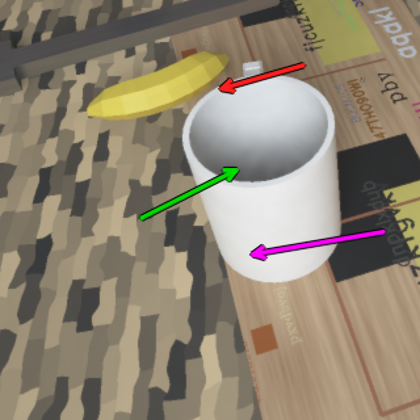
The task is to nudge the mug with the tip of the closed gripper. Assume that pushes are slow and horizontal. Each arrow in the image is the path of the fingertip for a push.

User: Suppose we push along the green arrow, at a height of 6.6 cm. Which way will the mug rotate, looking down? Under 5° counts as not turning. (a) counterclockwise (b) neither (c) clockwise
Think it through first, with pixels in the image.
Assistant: The push goes from (141, 217) to (235, 170).
In the image, it goes mostly right.
The center of mass is at (270, 180). Projected to the push's height, it's at (265, 155).
The push's line passes through the center of mass.
Pushing right, through the center of mass, slides it with almost no turn.
Answer: b
